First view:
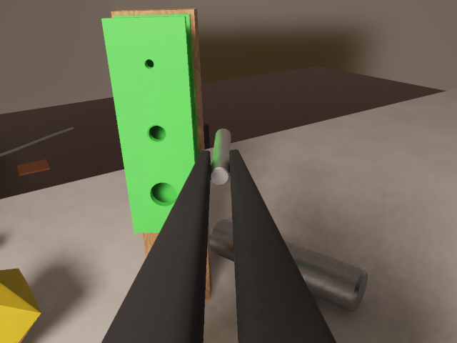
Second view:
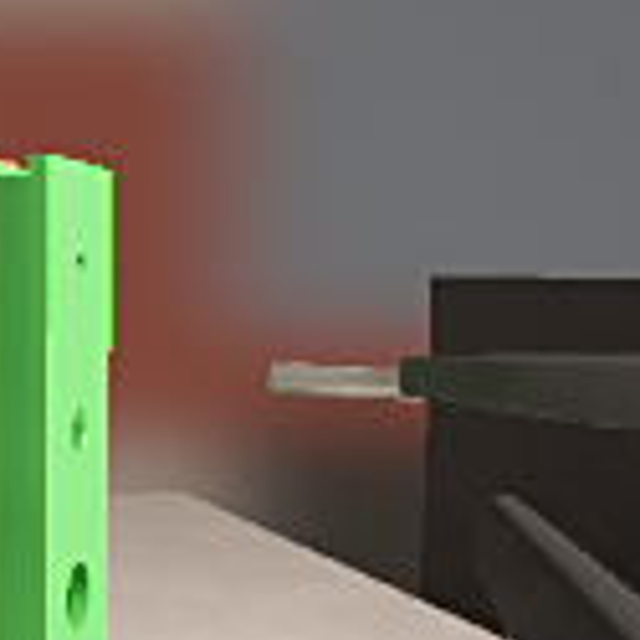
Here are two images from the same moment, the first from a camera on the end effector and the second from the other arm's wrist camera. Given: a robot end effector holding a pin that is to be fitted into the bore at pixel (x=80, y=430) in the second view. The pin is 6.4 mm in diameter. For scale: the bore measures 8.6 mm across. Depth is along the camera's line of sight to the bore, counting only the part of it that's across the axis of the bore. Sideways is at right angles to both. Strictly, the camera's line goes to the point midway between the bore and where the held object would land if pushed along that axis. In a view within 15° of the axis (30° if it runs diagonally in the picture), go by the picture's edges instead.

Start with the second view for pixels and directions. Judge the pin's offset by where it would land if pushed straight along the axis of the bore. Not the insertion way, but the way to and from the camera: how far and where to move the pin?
33.8 mm closer to the camera
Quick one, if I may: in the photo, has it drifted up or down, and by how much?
Up, 12.7 mm
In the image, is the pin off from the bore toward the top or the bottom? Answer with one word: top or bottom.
top
